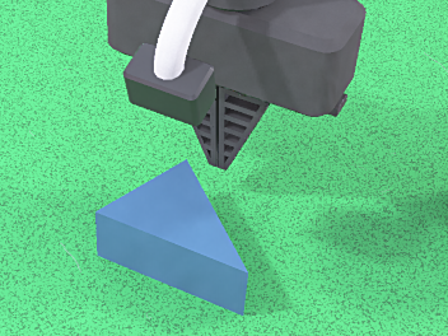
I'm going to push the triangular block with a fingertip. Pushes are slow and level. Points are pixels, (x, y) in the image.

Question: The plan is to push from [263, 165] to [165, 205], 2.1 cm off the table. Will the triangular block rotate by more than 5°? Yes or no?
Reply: Yes
